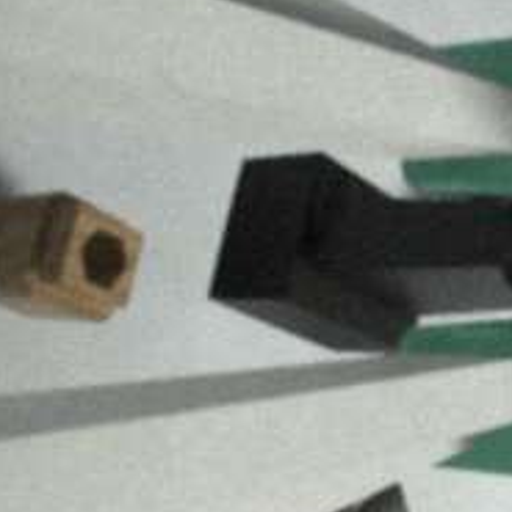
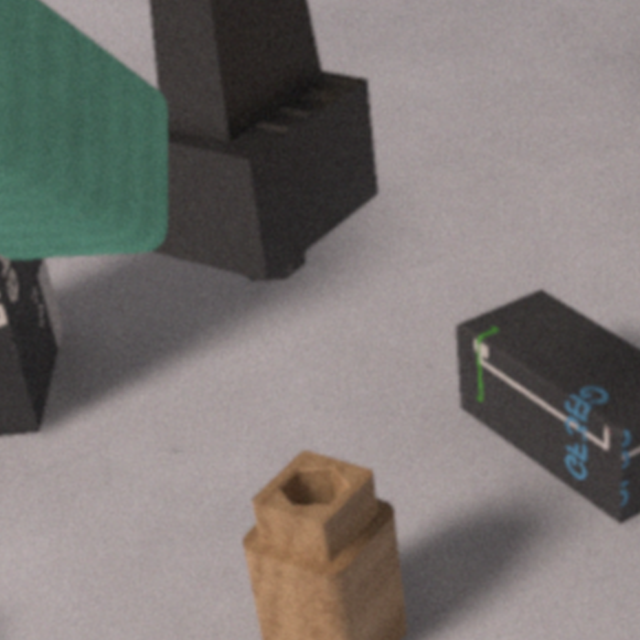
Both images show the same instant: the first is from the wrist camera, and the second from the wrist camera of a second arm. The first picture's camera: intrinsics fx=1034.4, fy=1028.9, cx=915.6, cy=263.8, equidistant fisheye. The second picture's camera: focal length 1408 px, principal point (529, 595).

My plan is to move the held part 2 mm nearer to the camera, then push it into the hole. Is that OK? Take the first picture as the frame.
Yes. It's already straight, so go ahead.
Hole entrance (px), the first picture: (103, 258)
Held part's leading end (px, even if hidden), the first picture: (258, 260)
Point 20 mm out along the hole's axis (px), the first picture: (193, 257)
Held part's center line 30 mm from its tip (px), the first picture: (466, 258)
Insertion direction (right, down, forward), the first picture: [-0.98, 0.00, 0.20]
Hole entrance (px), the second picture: (313, 485)
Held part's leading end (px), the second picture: (270, 266)
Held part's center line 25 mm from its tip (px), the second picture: (232, 19)
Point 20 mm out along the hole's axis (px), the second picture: (290, 338)
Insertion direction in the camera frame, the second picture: [0.02, 0.75, 0.66]
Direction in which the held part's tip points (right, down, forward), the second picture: [0.02, 0.75, 0.66]
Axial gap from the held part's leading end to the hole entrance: 30 mm
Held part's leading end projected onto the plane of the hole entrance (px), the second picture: (306, 495)
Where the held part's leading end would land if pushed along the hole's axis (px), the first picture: (115, 260)
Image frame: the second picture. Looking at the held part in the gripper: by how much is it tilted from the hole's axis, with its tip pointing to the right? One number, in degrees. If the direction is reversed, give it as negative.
0
